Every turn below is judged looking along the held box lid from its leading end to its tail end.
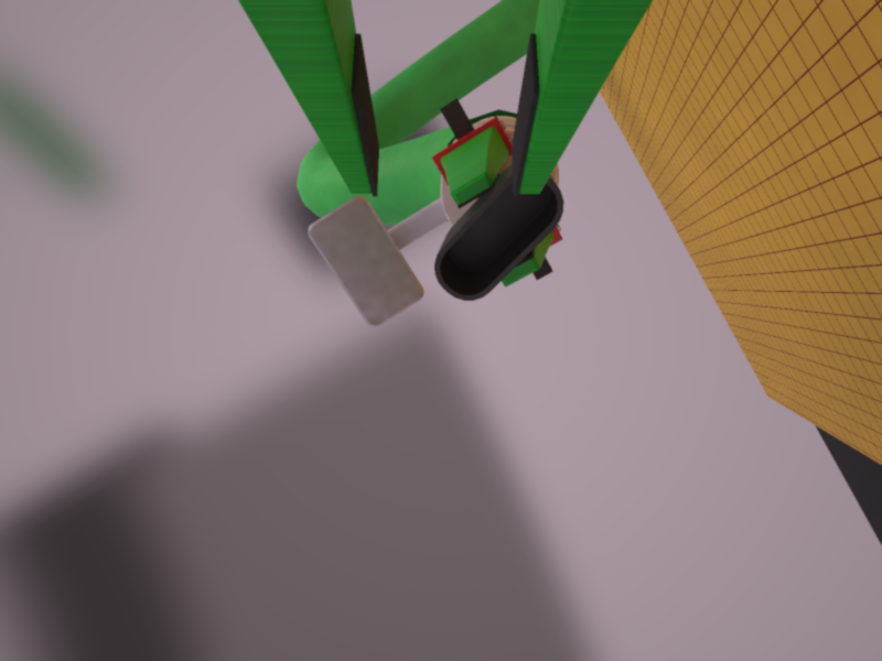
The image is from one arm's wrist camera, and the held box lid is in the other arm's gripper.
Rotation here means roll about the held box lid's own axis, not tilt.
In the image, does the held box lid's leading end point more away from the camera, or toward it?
Toward
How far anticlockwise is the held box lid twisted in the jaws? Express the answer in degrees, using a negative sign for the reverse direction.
17
